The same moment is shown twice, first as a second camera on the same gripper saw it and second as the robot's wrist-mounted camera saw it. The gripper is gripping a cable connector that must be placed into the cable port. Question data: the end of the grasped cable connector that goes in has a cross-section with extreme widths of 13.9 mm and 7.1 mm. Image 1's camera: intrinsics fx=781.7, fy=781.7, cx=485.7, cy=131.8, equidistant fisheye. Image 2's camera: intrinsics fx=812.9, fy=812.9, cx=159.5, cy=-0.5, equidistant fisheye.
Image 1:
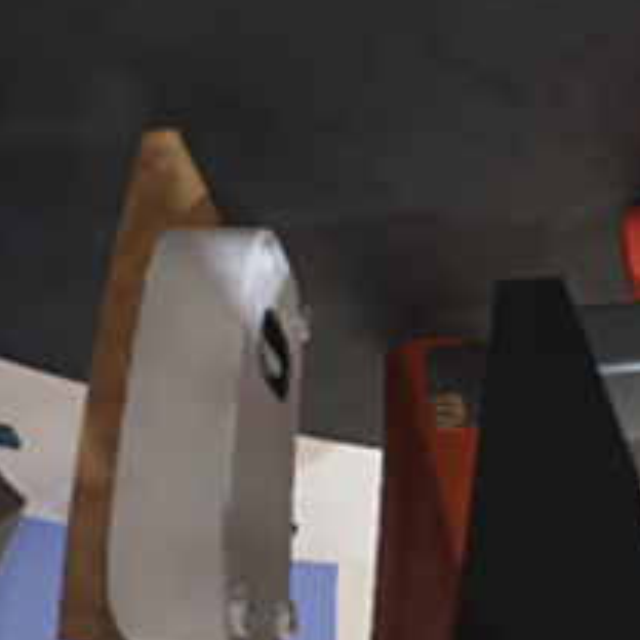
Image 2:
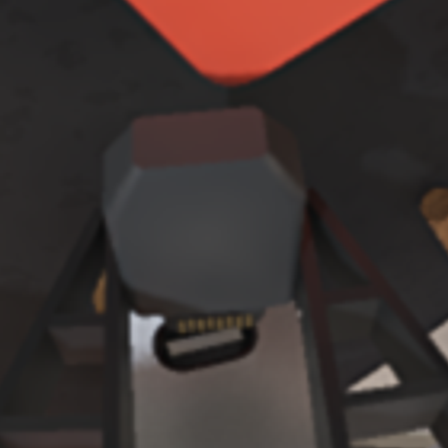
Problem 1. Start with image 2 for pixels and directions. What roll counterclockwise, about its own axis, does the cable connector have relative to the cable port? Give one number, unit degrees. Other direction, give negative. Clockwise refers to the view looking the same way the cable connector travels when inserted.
-11
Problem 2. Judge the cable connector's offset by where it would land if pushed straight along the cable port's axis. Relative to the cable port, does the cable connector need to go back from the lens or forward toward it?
Back from the lens, 4 mm.
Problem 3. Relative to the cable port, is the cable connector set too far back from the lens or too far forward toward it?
Too far forward toward the lens, 4 mm.
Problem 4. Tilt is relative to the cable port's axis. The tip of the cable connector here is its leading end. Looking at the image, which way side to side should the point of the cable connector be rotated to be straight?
Left
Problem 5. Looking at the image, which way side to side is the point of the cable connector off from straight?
Right
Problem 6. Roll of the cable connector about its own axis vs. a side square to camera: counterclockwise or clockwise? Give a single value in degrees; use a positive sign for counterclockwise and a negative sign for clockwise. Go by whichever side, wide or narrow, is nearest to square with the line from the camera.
0
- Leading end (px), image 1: (431, 388)
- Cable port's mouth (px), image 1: (275, 356)
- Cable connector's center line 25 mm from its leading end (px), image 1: (633, 374)
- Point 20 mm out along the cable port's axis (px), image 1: (431, 355)
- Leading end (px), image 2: (213, 306)
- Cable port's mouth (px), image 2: (205, 338)
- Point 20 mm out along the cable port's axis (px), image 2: (205, 278)
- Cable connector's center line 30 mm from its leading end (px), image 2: (202, 176)
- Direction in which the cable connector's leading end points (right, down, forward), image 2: [0.09, 0.74, 0.67]
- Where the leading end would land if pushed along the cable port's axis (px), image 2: (212, 363)
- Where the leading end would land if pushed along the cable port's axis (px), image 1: (273, 388)
